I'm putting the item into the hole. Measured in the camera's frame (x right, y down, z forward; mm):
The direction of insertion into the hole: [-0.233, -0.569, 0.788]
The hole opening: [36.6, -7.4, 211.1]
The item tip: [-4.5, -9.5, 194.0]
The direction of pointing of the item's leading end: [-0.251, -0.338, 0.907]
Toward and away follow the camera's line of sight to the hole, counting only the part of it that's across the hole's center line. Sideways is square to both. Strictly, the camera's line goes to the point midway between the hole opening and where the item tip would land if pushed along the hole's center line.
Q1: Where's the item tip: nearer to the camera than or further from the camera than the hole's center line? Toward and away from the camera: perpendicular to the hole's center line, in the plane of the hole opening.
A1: nearer

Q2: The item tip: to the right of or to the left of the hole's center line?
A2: left

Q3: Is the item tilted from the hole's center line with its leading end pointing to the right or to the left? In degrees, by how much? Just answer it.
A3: left, 7.9°

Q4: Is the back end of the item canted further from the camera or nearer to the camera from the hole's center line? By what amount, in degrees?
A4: nearer, 12.8°
